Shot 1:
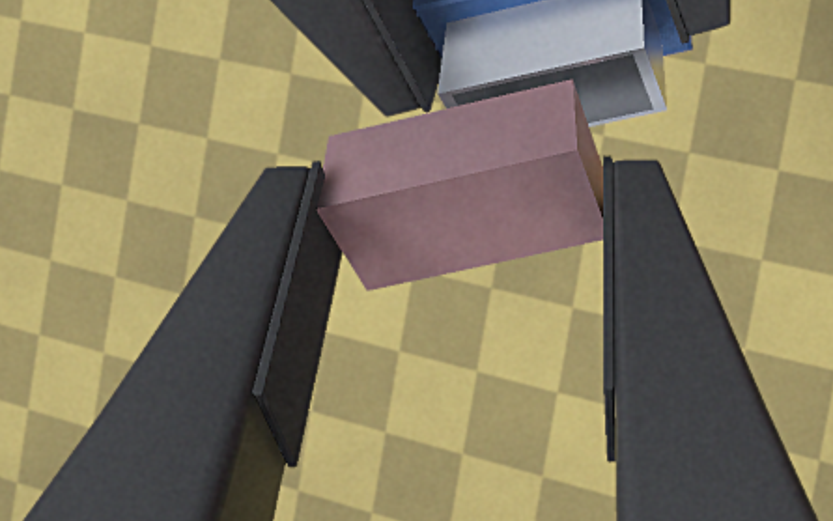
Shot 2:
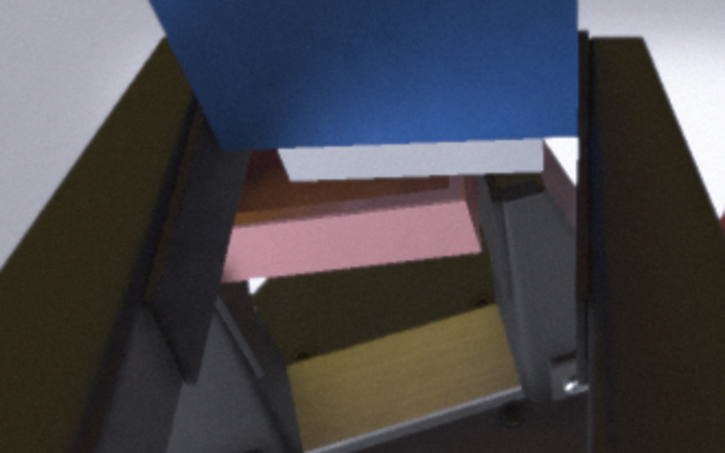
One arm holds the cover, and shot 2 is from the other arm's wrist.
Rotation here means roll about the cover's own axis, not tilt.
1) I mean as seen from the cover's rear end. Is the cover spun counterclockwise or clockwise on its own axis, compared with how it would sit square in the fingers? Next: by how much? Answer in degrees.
Counterclockwise, 12.4°
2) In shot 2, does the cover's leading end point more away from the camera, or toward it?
Toward
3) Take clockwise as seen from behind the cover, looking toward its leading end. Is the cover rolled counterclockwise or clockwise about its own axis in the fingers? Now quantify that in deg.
Counterclockwise, 12.4°
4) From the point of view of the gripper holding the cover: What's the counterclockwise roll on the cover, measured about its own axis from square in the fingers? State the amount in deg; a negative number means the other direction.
12.4
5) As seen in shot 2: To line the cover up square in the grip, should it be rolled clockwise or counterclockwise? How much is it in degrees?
Counterclockwise, 12.4°
